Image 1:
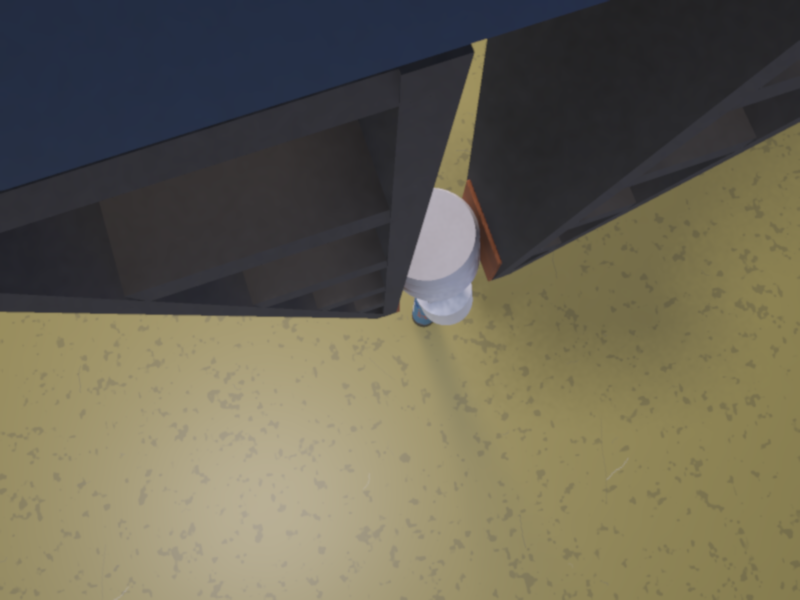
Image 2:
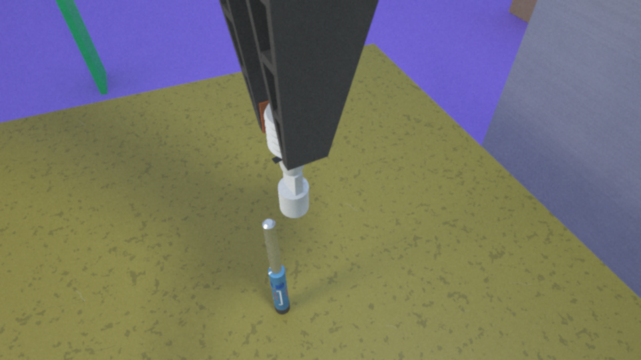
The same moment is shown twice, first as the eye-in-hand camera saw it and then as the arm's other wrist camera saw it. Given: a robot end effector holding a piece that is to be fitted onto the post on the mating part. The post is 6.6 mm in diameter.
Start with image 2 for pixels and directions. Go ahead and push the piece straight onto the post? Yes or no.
No. Tilt the piece's tail end 7 deg to the far side, pivoting on its lower end. Shift the piece 13.6 mm left and 1.5 mm to the near side. Then guide it straight on.
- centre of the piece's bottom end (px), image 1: [446, 299]
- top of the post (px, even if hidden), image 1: [437, 259]
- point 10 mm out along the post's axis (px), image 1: [439, 249]
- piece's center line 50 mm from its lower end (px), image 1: [433, 253]
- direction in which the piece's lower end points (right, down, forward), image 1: [0.12, 0.18, 0.98]
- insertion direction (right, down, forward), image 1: [-0.01, 0.20, 0.98]
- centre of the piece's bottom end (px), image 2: [294, 206]
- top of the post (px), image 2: [268, 222]
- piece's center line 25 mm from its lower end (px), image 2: [292, 175]
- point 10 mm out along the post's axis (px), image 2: [266, 209]
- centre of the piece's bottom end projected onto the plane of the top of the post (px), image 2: [295, 216]
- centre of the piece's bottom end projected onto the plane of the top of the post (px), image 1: [444, 305]
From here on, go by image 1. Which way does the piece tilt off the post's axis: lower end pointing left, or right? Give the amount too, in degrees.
right, 7 deg
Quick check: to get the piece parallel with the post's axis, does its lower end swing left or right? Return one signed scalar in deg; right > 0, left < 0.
-7
